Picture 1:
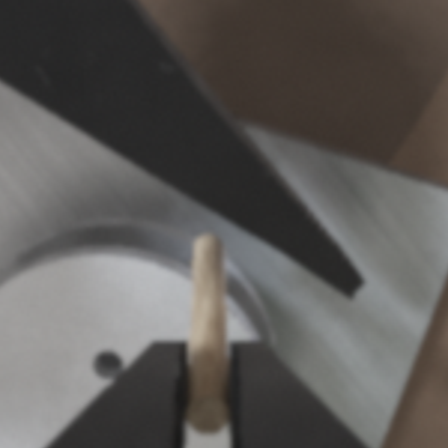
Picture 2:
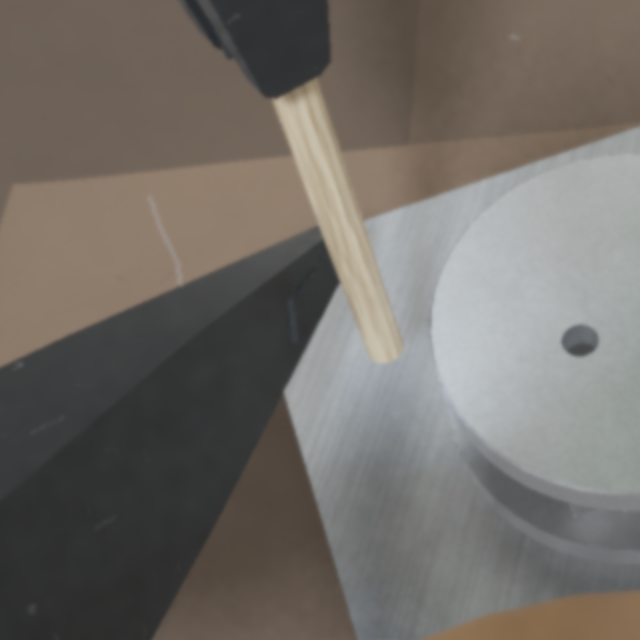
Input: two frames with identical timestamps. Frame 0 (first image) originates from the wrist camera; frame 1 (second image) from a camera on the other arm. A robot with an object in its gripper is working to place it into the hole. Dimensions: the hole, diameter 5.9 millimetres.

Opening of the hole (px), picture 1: (108, 365)
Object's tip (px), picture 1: (209, 249)
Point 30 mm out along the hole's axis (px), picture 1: (84, 430)
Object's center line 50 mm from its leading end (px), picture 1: (208, 350)
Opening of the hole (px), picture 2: (580, 340)
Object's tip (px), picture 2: (385, 348)
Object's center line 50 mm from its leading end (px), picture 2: (301, 110)
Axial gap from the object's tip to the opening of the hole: 0.3 mm
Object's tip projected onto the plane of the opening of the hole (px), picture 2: (385, 349)
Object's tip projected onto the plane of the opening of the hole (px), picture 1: (209, 248)

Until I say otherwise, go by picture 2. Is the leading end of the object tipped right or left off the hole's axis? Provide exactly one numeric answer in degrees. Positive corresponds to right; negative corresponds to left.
1

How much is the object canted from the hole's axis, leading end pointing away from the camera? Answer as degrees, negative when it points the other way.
-4

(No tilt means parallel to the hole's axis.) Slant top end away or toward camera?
toward

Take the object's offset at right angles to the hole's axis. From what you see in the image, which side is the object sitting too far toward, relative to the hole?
The left

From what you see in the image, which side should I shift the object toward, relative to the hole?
The right

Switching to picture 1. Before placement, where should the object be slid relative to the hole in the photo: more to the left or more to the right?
It should be slid more to the left.

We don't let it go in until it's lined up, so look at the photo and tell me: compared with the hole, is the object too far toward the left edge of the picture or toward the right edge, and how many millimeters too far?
Toward the right edge, 11.5 mm
